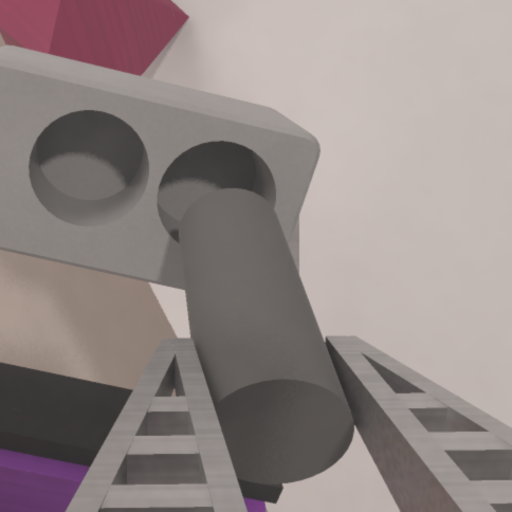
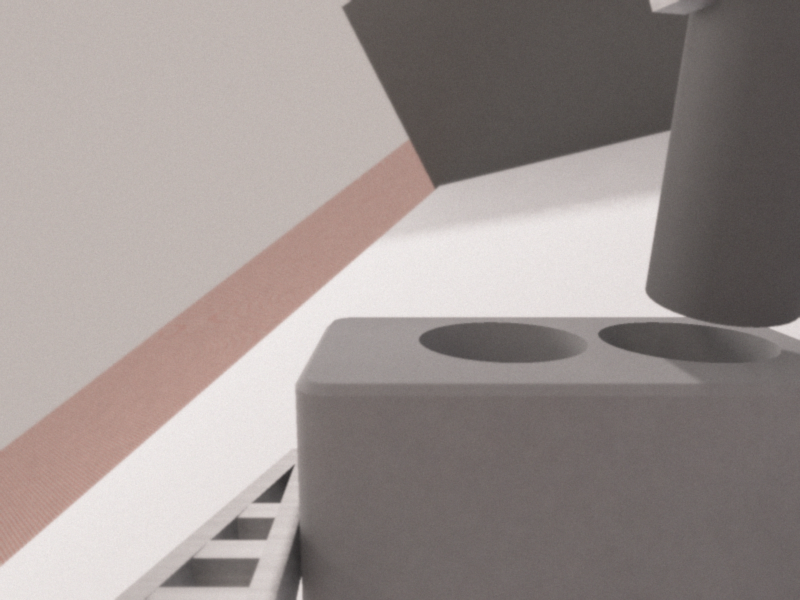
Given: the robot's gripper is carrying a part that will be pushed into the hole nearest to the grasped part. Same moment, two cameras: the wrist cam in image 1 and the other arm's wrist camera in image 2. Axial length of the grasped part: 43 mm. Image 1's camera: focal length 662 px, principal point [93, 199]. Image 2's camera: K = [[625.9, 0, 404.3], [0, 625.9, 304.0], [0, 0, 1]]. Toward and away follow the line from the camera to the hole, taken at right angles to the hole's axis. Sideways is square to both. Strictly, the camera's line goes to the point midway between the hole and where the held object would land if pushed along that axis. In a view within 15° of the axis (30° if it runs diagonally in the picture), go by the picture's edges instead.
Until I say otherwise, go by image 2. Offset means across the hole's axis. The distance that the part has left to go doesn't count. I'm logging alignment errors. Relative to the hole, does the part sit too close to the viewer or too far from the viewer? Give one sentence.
It sits too close to the viewer.
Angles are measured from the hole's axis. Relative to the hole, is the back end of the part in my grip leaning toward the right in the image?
Yes
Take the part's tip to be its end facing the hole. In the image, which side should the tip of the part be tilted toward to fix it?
Right
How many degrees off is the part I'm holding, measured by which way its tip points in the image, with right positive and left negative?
-5°
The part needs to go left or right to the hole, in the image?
Left
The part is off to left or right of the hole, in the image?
Right
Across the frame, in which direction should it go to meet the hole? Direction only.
left
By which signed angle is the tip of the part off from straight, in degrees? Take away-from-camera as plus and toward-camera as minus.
+11°
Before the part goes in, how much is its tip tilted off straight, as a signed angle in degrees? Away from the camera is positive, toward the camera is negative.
+11°
